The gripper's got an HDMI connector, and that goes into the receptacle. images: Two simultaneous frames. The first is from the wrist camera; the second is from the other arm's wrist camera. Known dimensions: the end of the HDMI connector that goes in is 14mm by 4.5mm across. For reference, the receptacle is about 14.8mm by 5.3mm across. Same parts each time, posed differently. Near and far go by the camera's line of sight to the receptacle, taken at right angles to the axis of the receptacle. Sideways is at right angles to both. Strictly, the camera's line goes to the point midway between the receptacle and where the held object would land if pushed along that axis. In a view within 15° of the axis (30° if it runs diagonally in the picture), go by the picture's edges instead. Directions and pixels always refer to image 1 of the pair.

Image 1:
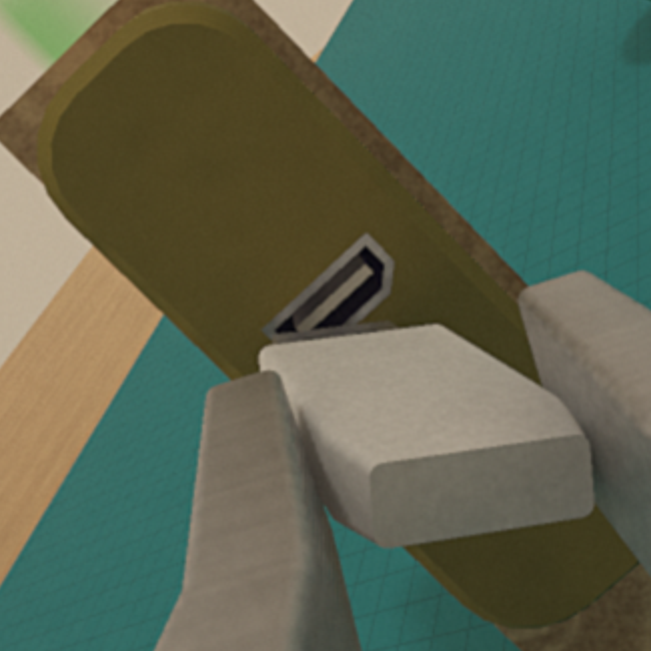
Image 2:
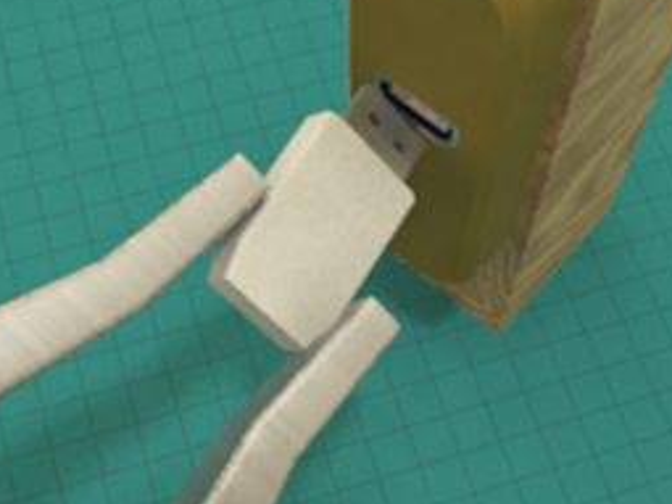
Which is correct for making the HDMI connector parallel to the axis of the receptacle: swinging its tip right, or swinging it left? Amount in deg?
right, 10 degrees
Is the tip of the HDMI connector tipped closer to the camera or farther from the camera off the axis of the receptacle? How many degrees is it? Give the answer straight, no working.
farther, 5 degrees
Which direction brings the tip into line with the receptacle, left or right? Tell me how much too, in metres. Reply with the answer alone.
right, 0.0022 m
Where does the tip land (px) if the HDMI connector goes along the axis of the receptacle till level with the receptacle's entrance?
[329, 341]

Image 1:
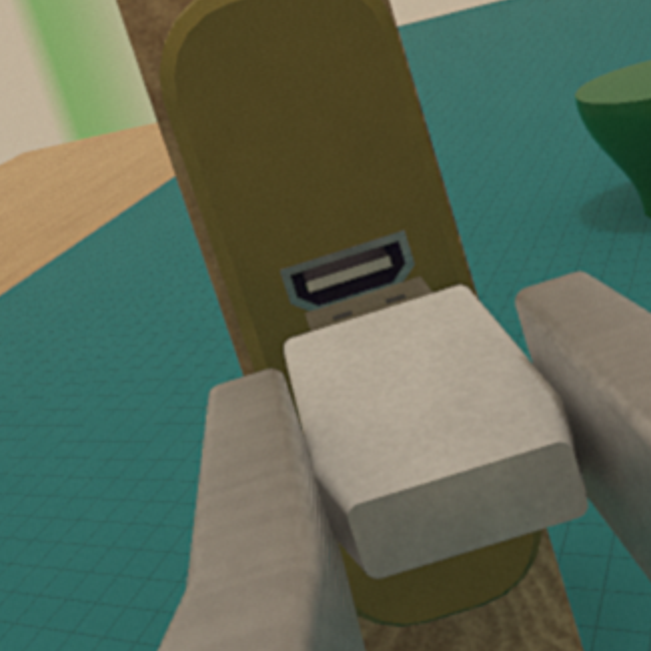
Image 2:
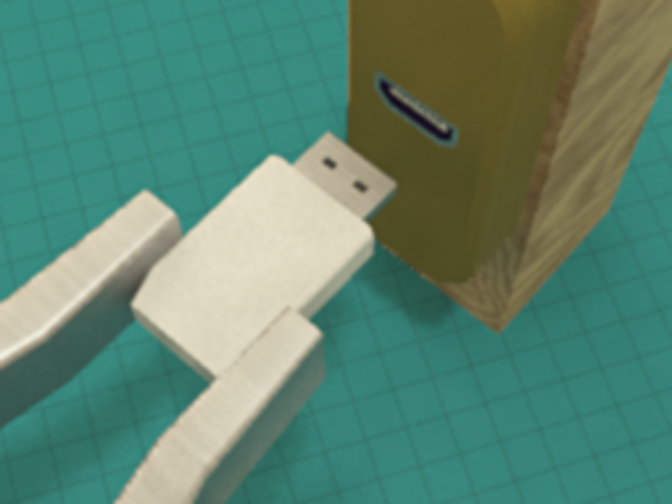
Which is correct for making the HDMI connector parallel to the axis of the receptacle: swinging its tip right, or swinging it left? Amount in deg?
0 degrees
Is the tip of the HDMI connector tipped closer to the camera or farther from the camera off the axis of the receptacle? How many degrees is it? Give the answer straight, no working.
0 degrees
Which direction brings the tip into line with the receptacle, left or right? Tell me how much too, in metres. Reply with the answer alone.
0.0000 m
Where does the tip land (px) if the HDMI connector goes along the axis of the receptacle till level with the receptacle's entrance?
[350, 276]

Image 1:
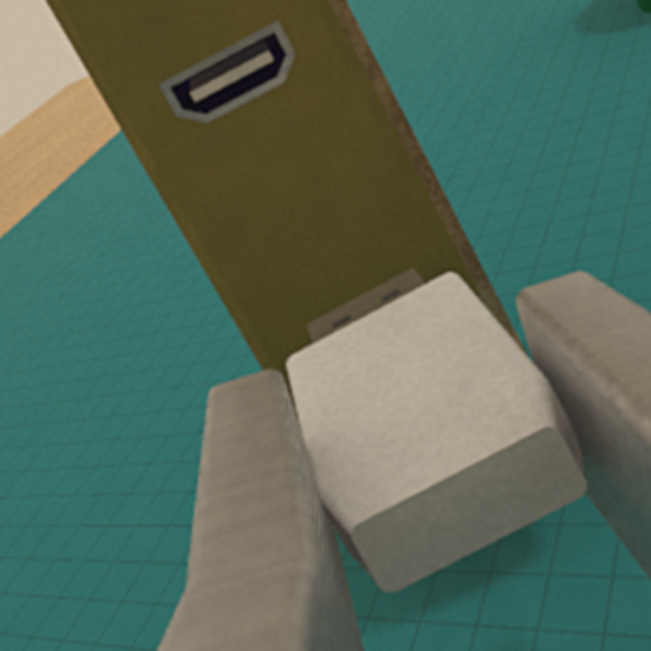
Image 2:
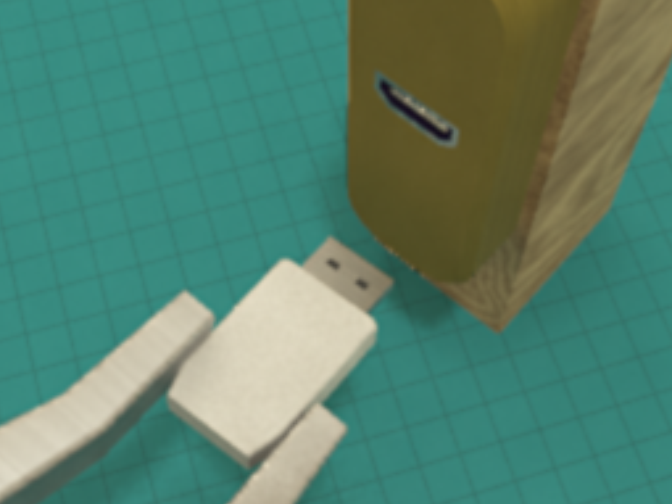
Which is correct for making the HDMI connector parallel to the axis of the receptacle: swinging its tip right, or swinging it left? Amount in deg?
right, 2 degrees
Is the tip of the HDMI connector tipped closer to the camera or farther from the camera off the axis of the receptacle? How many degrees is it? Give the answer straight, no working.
farther, 5 degrees
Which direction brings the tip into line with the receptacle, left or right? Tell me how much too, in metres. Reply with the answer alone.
left, 0.0078 m
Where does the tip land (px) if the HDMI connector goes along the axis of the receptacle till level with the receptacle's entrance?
[349, 261]

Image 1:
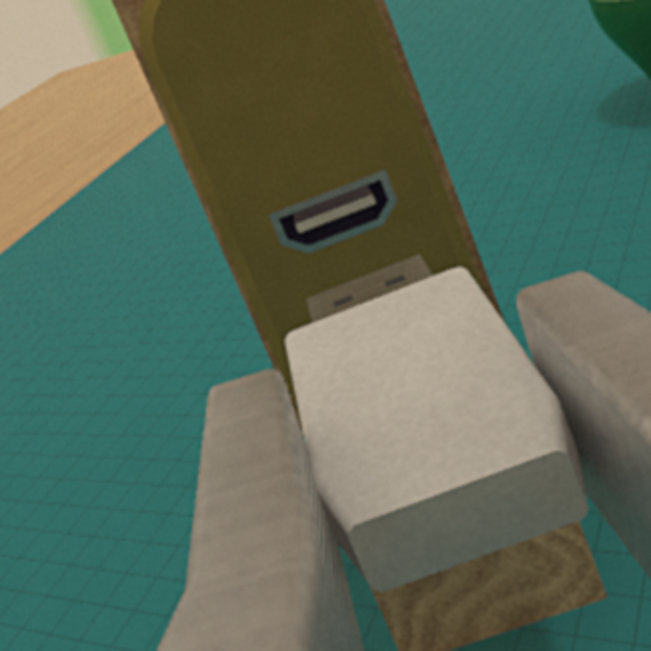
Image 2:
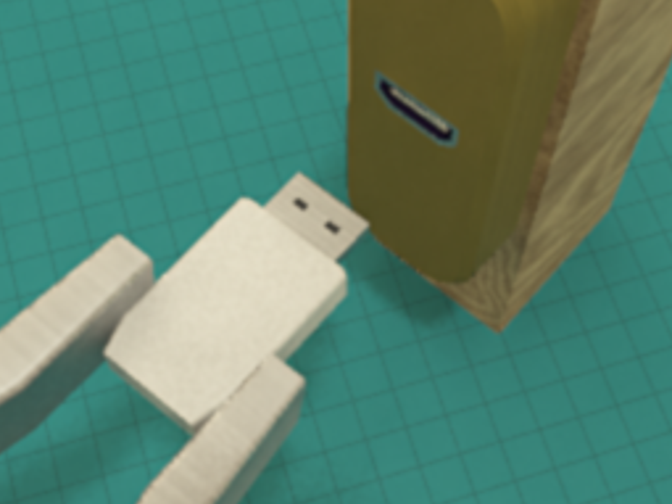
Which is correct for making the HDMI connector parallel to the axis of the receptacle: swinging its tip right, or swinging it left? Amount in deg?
right, 1 degree
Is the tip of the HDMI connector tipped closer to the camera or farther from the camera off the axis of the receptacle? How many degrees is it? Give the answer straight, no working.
0 degrees
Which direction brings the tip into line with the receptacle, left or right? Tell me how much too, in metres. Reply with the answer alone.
left, 0.0006 m
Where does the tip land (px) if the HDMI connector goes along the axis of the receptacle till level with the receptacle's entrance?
[345, 228]
